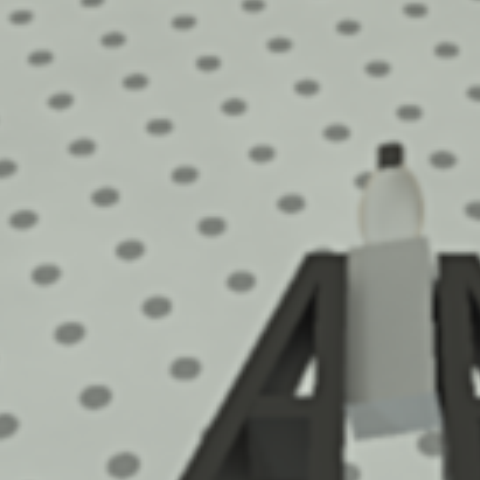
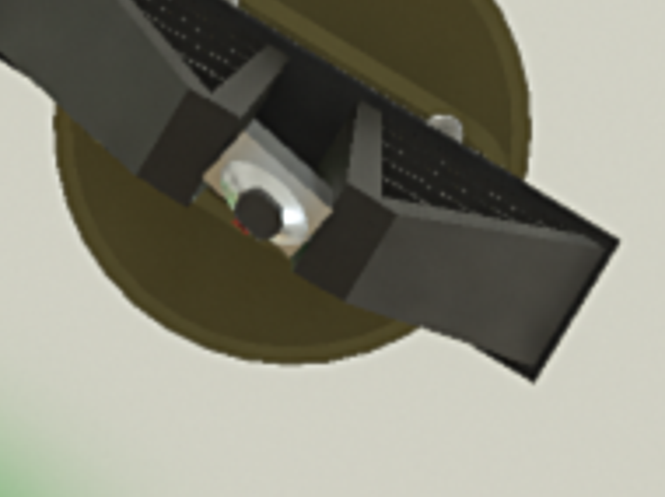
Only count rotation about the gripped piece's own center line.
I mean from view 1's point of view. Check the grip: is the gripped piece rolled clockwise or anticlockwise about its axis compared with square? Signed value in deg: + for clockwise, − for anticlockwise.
-10.9

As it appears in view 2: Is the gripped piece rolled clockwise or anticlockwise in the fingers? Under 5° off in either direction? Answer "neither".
clockwise

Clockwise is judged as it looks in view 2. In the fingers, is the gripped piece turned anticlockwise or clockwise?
clockwise
